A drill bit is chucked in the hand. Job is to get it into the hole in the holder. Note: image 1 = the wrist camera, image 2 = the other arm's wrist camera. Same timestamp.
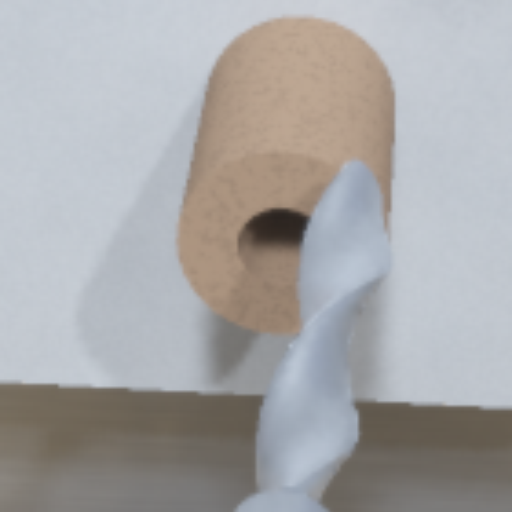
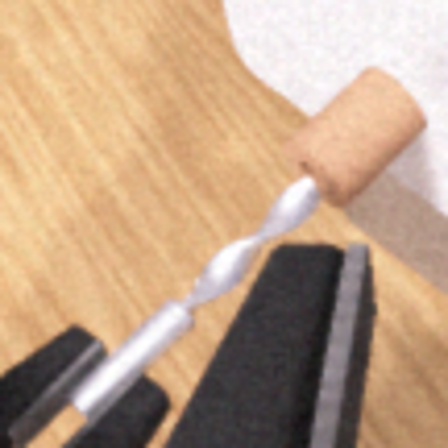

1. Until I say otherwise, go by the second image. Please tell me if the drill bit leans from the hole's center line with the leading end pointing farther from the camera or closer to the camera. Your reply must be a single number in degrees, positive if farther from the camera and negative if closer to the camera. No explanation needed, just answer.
-10
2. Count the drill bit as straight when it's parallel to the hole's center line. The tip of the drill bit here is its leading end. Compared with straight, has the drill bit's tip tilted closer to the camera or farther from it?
Closer to the camera.
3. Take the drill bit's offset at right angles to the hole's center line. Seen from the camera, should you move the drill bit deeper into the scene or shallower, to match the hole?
Deeper
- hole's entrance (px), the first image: (281, 247)
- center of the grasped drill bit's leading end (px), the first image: (361, 196)
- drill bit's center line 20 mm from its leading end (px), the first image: (324, 359)
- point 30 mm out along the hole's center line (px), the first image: (254, 455)
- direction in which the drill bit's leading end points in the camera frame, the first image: [0.19, -0.78, 0.59]
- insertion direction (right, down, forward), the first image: [0.09, -0.70, 0.71]
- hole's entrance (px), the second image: (314, 176)
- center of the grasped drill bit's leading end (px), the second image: (314, 188)
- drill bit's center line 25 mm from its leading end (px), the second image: (226, 270)
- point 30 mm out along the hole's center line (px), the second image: (216, 270)
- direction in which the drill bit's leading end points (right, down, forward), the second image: [0.70, -0.67, 0.25]
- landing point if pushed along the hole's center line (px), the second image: (332, 171)
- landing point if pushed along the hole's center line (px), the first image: (363, 163)
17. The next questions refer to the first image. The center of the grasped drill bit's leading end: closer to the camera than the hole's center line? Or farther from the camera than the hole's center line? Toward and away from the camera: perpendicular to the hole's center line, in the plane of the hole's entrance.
closer
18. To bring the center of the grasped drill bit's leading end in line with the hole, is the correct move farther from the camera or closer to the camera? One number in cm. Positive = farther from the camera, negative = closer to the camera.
0.93
